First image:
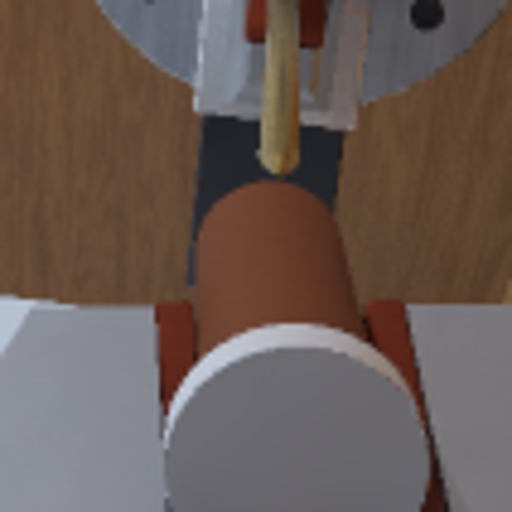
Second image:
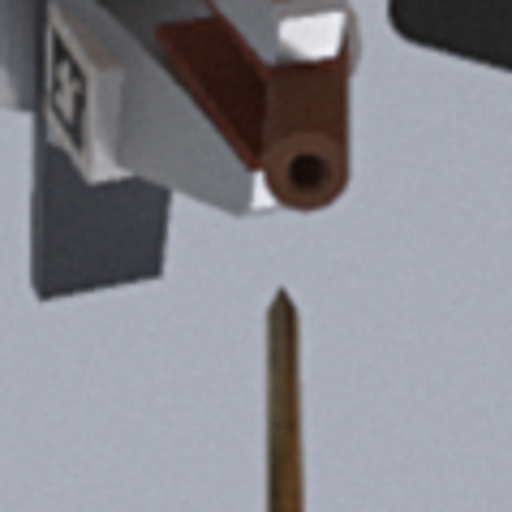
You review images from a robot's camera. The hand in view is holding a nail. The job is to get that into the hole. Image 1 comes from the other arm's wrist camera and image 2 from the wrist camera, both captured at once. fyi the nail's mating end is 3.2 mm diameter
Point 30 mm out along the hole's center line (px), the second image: (301, 347)
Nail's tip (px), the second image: (281, 288)
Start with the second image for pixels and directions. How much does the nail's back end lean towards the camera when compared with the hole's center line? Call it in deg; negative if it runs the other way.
3
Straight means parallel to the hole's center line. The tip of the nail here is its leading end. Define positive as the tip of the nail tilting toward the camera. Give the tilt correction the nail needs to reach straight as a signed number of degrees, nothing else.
3
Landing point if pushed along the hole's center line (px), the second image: (287, 154)
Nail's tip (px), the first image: (279, 174)
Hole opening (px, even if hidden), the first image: (269, 251)
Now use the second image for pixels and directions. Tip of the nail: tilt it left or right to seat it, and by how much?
Right by 2°
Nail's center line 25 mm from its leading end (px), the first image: (281, 86)
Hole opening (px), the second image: (306, 173)
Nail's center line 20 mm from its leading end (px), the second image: (284, 417)
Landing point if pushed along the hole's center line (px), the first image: (297, 286)
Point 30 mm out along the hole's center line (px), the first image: (253, 124)
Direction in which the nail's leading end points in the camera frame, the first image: [-0.08, 0.29, -0.95]
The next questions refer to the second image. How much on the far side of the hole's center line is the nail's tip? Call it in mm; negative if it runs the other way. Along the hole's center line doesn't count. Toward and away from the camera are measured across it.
-2.1
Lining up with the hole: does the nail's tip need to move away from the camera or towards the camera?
Away
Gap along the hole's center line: 23.9 mm
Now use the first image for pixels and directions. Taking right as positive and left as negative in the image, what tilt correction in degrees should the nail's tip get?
3°
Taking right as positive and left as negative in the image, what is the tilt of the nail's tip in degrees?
-3°
